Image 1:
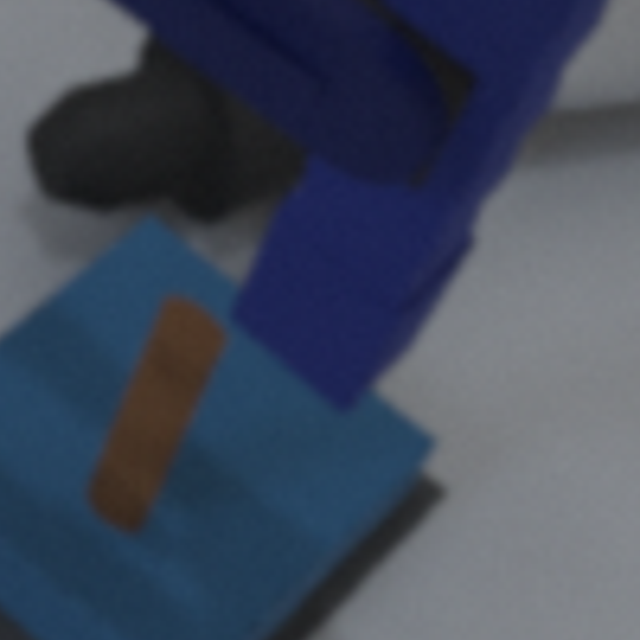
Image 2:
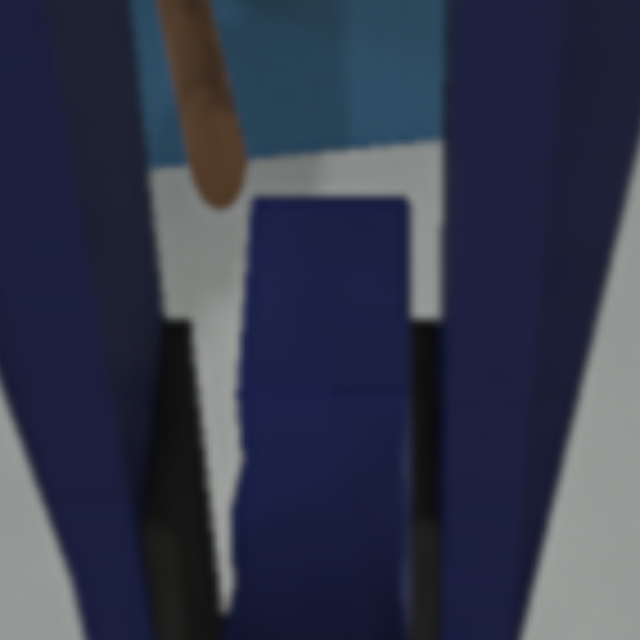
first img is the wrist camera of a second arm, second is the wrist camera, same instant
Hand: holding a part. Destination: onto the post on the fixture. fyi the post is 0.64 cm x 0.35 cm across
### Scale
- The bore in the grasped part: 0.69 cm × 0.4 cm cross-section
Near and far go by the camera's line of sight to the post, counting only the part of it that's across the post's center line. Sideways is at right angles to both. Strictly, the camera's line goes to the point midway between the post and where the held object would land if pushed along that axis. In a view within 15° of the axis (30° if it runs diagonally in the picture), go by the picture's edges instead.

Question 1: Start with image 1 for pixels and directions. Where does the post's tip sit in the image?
(194, 321)
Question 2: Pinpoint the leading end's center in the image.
(319, 331)
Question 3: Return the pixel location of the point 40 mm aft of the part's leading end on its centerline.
(461, 64)
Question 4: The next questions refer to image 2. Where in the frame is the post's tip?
(217, 160)
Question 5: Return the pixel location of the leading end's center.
(333, 281)
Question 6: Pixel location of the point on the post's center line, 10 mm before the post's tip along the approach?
(237, 253)
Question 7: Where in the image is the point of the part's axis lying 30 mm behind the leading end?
(321, 628)
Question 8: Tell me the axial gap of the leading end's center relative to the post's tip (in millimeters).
1.3 mm
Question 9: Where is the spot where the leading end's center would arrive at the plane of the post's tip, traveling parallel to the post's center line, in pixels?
(330, 270)
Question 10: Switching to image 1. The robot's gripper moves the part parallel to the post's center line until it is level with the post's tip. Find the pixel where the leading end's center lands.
(315, 340)
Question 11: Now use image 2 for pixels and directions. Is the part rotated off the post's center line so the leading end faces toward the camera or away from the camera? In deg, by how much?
Toward, 2 degrees
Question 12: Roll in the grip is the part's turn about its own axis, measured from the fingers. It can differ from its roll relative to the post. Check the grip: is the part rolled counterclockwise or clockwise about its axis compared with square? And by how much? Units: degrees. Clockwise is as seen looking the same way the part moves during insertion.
0 degrees
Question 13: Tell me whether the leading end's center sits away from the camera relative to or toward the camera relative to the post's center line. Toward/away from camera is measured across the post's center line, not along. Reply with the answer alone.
Away
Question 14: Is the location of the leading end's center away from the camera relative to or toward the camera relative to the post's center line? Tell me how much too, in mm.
Away, 9.0 mm
